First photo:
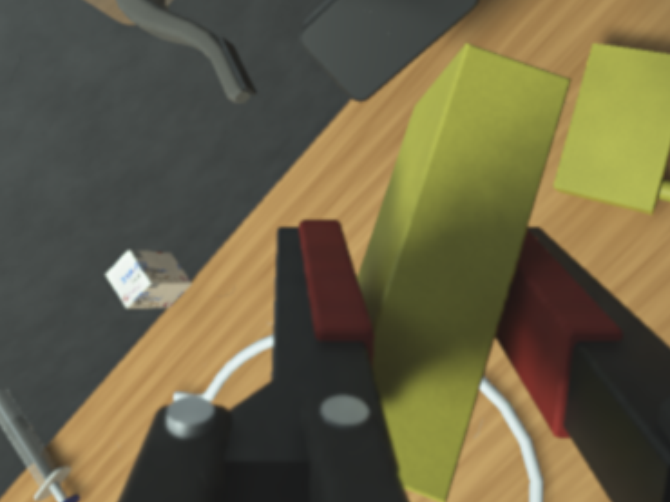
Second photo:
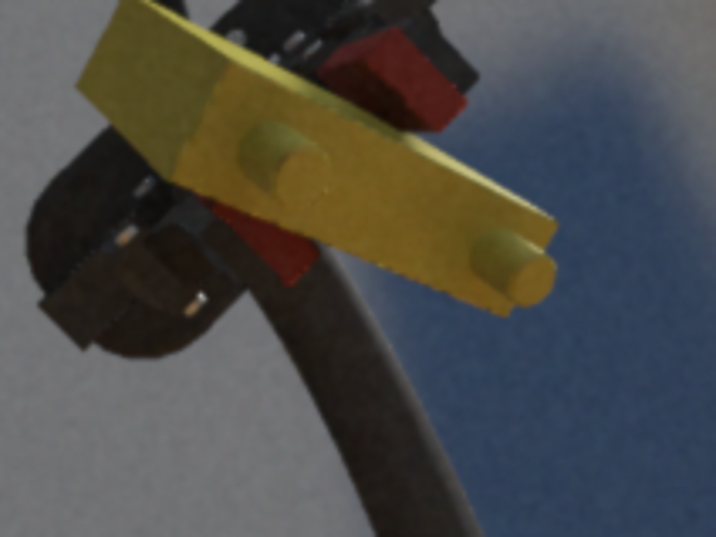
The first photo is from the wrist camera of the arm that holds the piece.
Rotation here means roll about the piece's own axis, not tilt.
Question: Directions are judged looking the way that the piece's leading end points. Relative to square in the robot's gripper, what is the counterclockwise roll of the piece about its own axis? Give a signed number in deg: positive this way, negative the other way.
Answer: -20

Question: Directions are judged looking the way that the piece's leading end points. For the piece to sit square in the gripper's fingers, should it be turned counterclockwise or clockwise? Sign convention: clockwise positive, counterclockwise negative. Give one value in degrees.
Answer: -20

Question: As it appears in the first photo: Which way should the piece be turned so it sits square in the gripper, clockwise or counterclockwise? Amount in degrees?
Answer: Counterclockwise, 20°
